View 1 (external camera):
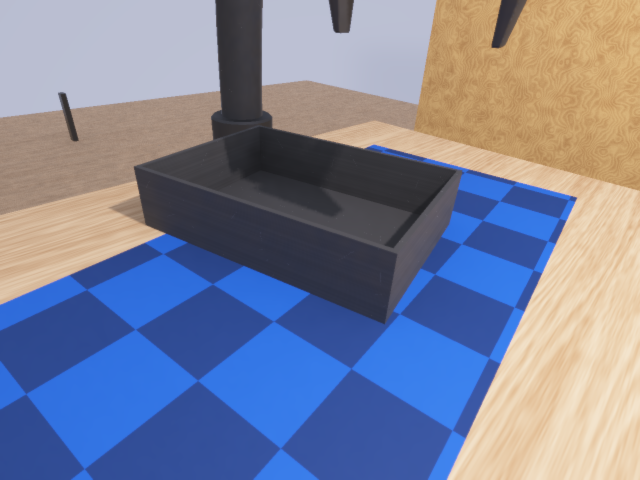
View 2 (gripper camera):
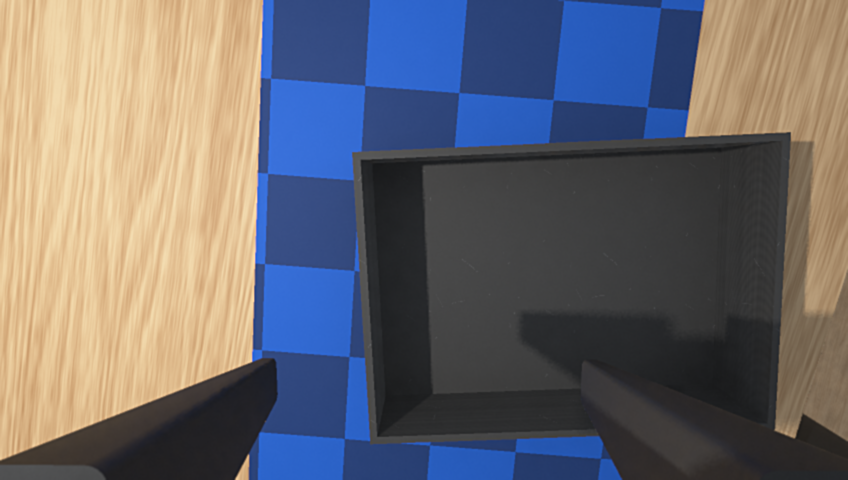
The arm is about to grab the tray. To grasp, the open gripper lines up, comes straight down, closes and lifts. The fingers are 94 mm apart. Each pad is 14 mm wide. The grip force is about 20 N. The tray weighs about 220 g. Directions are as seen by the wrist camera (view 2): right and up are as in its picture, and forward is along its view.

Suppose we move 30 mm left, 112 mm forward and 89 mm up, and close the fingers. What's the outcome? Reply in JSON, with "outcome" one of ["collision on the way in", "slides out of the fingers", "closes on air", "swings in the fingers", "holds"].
{"outcome": "collision on the way in"}
